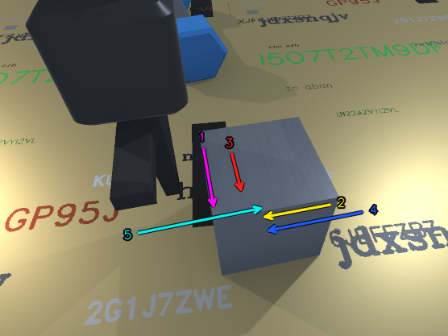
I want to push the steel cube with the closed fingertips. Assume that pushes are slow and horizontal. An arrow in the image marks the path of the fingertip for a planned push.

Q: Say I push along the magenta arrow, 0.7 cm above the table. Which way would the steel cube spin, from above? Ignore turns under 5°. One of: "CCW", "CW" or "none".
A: CCW
